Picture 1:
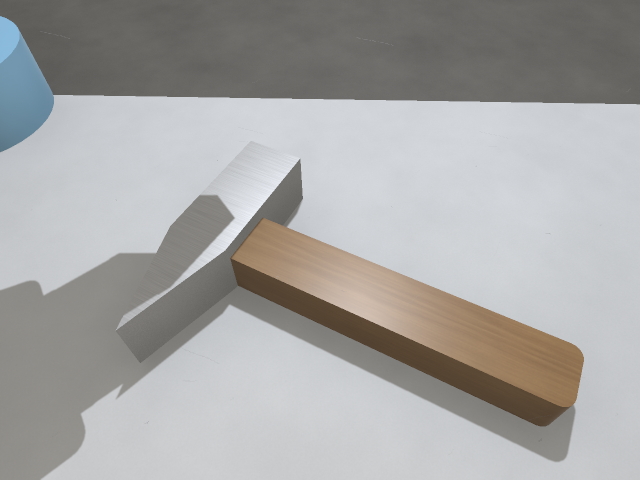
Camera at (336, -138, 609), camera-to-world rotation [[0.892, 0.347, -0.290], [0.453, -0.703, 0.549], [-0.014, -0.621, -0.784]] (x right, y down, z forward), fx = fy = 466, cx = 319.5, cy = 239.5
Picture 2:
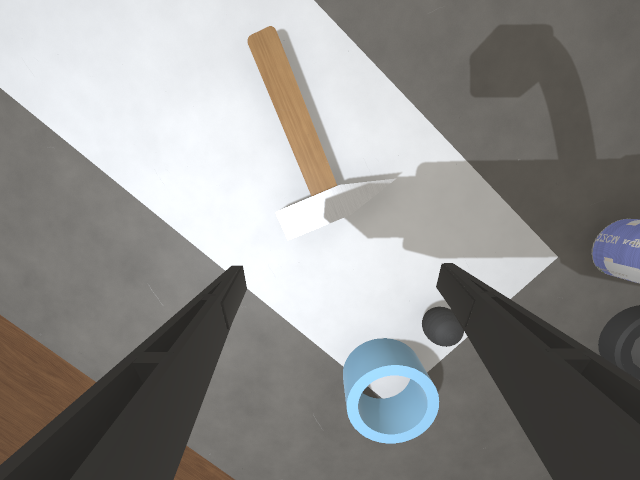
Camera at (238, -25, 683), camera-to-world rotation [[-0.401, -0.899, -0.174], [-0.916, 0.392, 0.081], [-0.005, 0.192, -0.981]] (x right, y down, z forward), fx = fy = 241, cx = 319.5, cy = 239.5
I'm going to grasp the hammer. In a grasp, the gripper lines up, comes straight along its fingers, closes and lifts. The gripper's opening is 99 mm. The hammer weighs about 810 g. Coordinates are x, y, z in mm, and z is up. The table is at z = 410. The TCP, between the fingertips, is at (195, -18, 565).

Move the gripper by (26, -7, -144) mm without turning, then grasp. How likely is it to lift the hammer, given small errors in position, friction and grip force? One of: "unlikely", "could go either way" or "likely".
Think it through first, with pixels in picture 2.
Open fingertips: (281, 208) and (373, 207)
Their height above the table: 11 mm
Way in: a finger hits the hammer at (278, 218).
Answer: unlikely
